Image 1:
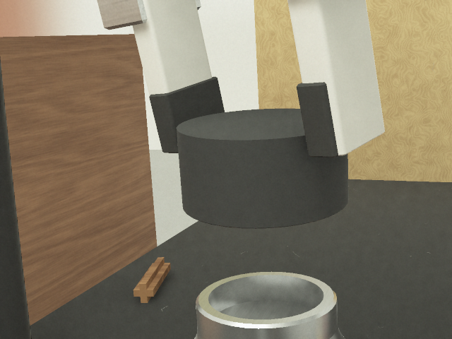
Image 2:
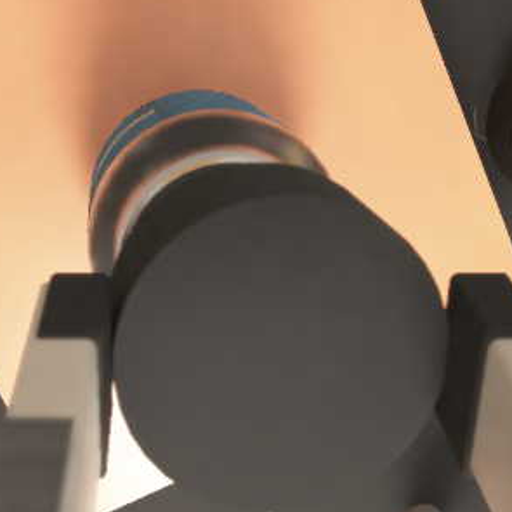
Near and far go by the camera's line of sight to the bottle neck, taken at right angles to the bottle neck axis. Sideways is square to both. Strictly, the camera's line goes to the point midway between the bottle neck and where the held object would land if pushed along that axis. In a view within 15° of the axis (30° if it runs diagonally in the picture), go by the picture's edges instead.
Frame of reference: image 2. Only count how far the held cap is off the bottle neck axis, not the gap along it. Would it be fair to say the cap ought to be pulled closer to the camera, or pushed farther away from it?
pushed
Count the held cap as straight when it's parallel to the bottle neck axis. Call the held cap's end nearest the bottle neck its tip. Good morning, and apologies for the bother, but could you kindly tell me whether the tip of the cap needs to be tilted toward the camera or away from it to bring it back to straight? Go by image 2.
Away
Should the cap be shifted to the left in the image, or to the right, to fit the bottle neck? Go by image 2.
It should be shifted to the left.
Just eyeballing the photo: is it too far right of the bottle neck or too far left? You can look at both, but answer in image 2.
It's too far right.
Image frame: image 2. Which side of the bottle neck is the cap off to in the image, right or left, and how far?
Right, 1 mm
